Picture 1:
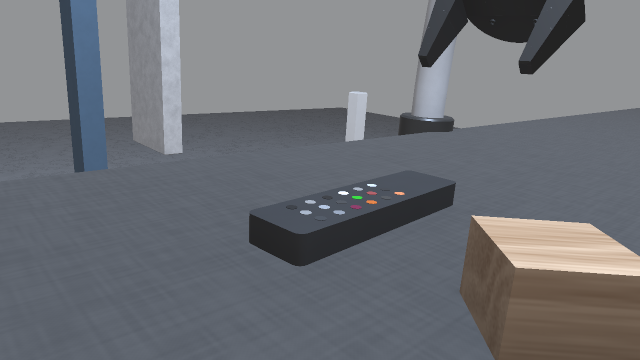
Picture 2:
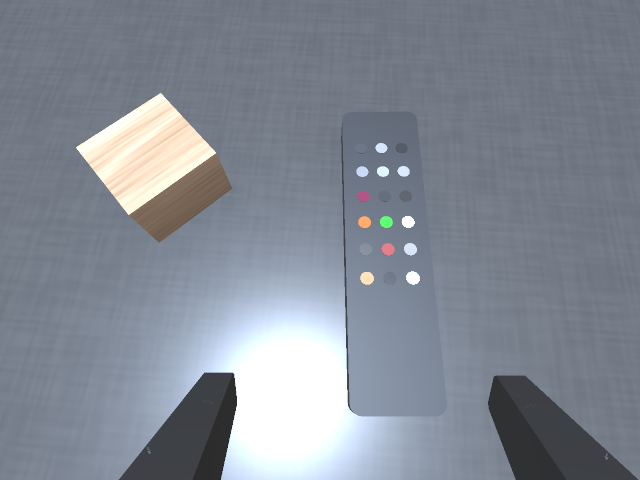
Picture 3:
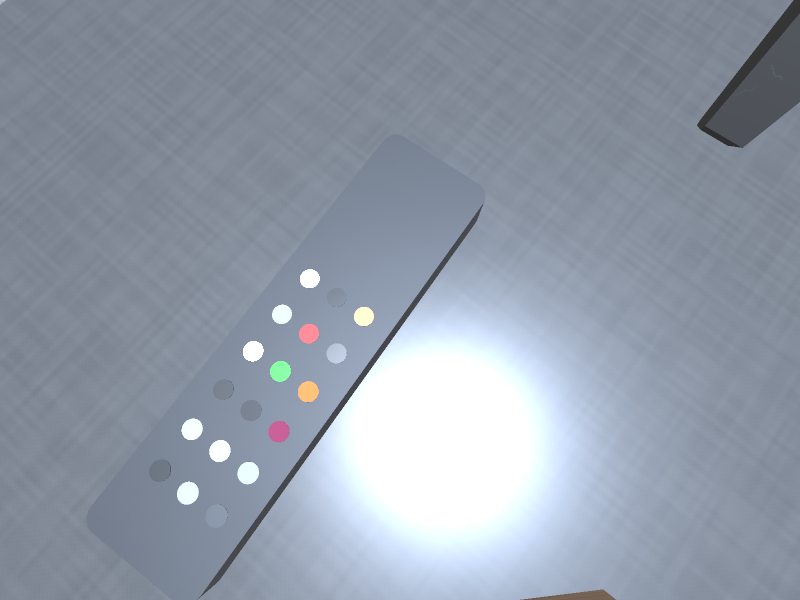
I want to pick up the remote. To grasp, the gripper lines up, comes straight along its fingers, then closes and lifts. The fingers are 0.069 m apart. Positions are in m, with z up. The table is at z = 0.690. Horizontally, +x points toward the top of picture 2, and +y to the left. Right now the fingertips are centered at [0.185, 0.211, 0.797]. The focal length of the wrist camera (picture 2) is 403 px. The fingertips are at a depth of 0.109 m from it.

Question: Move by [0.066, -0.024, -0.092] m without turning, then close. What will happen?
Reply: It's held firmly, and lifts cleanly.

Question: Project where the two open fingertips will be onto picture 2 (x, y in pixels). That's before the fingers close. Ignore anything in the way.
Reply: [324, 261] and [452, 261]
